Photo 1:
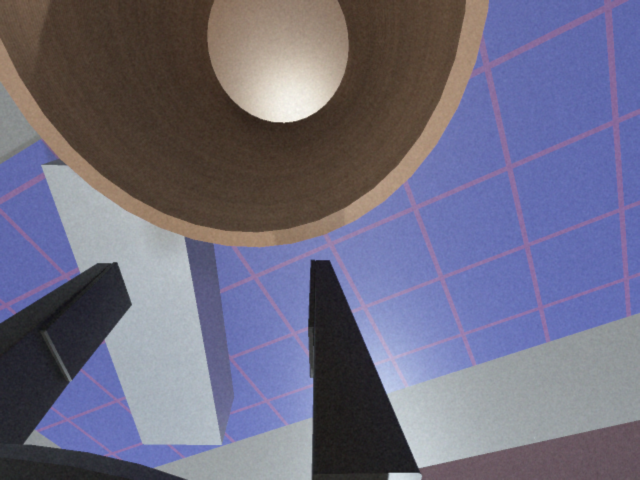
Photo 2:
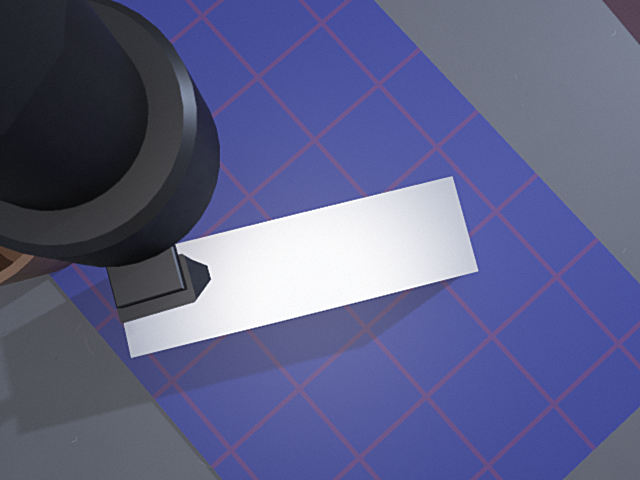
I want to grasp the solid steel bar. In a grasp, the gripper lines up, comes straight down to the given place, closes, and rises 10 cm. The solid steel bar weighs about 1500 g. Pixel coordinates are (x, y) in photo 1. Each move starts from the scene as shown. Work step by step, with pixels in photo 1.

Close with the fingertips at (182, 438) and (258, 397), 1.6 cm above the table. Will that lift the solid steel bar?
Way in: clear.
The fingers overlap it by 1.4 cm from their tips.
They meet a corner or a slope.
That's too steep for friction to hold.
Answer: No.

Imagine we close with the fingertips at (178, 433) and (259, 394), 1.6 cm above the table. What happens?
Way in: clear.
The fingers overlap it by 1.4 cm from their tips.
They meet a corner or a slope.
That's too steep for friction to hold.
Answer: It slips out as the fingers close.

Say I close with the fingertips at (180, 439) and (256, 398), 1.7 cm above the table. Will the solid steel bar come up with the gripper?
Way in: clear.
The fingers overlap it by 1.3 cm from their tips.
They meet a corner or a slope.
That's too steep for friction to hold.
Answer: No.

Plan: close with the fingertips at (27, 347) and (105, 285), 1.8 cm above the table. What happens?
Way in: a finger hits the solid steel bar at (90, 298).
Answer: A finger hits the solid steel bar on the way in.

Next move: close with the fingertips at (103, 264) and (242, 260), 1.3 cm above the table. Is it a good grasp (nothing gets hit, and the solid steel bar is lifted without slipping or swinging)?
Way in: clear.
The fingers overlap it by 1.6 cm from their tips.
Width at the pads: 4.3 cm
Once gripped, the pads press on it about 5° from head-on.
Weight: about 1500 g
Center of mass: (167, 316), 2.9 cm horizontally from the middle of where it's gripped
That's more twist than the pads can resist.
Answer: No
